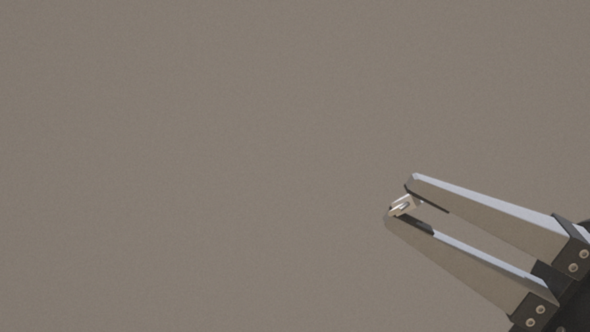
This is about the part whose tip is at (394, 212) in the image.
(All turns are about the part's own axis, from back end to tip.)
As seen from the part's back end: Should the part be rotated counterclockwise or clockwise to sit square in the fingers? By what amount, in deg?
Clockwise, 29.8°

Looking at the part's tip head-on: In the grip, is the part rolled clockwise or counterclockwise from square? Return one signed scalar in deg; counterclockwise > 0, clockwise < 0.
-29.8
